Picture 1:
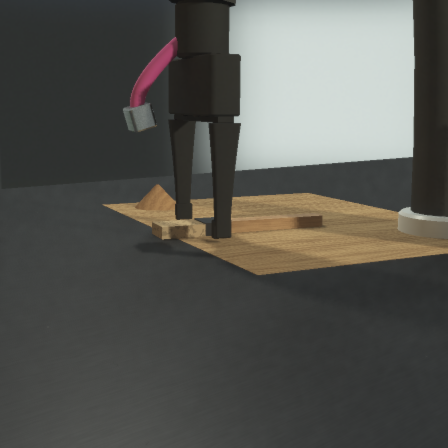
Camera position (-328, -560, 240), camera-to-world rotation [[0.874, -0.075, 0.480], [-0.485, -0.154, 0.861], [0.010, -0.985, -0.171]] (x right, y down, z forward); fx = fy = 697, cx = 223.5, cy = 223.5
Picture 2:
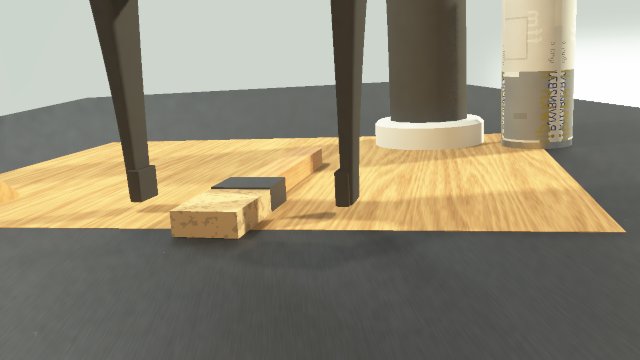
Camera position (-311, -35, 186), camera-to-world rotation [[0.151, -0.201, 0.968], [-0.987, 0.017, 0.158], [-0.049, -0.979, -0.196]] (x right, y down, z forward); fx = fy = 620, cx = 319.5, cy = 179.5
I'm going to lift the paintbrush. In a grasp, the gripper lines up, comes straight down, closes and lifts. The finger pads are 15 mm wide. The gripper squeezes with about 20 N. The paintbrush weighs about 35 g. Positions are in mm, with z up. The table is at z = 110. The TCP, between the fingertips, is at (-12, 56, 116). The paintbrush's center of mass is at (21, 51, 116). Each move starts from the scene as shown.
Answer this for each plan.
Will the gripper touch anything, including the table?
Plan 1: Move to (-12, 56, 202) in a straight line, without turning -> No
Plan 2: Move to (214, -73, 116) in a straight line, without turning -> Yes
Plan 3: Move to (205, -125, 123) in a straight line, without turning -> Yes
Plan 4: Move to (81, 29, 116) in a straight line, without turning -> No
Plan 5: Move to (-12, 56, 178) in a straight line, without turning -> No
